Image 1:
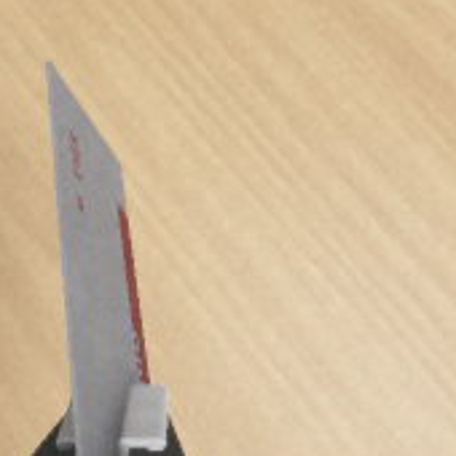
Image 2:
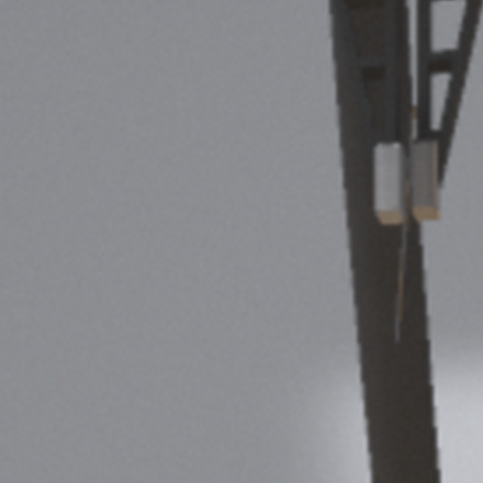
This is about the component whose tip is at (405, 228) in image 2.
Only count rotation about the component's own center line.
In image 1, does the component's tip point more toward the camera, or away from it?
Away
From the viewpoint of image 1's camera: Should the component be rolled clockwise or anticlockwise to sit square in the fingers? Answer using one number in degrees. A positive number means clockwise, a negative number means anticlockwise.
11
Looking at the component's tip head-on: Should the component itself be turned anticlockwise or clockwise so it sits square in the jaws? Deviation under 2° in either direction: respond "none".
Anticlockwise
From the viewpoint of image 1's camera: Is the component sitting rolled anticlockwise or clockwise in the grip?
Anticlockwise
